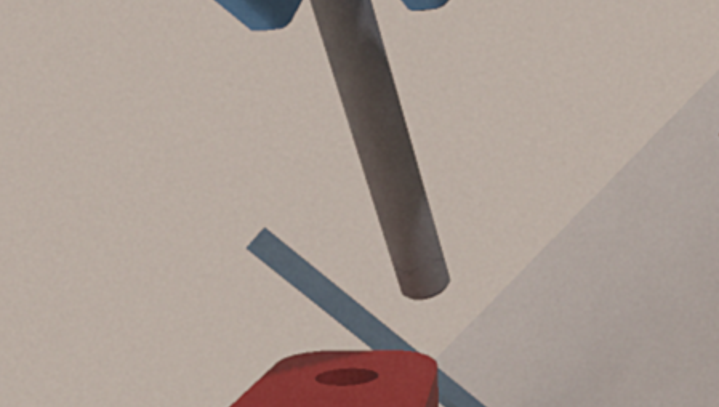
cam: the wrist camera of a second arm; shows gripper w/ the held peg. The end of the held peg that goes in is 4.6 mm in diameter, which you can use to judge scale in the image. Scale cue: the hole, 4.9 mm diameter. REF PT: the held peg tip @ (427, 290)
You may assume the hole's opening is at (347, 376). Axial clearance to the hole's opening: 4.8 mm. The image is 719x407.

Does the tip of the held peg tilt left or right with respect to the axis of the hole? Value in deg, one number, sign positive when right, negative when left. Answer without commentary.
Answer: 15

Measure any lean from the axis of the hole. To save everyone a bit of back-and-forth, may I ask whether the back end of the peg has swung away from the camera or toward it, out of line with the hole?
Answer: Toward

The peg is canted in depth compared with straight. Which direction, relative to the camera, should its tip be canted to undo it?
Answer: Toward the camera

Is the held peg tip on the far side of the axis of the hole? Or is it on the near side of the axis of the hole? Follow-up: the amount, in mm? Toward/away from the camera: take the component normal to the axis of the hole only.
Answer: 10.4 mm to the far side

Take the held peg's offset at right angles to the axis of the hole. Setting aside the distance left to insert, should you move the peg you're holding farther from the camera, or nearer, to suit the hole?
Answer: Nearer

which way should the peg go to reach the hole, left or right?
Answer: left

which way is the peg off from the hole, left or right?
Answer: right

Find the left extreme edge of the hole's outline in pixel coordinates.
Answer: (314, 377)

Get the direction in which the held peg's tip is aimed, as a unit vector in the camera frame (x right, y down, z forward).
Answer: [0.23, 0.89, 0.39]

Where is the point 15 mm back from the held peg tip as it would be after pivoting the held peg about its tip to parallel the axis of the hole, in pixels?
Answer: (425, 122)

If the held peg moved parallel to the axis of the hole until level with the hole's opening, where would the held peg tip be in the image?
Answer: (428, 342)
